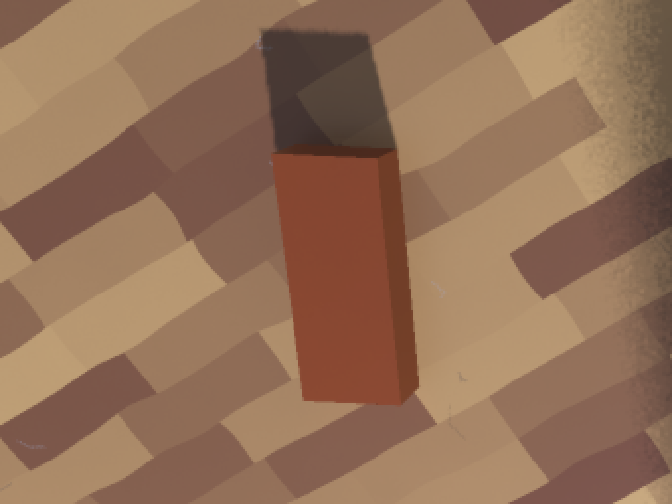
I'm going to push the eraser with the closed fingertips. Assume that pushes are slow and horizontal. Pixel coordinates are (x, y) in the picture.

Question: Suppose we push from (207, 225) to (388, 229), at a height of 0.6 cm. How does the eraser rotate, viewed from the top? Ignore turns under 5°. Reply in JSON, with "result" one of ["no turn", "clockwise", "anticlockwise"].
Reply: {"result": "clockwise"}
